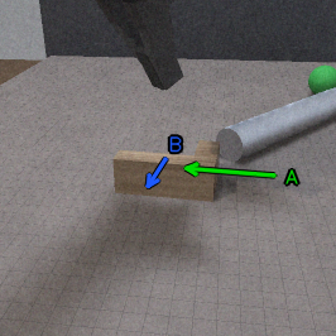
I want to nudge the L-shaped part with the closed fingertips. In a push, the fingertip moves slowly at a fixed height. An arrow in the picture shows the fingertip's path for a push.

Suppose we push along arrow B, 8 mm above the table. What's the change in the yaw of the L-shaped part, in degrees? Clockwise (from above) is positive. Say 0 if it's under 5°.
-43
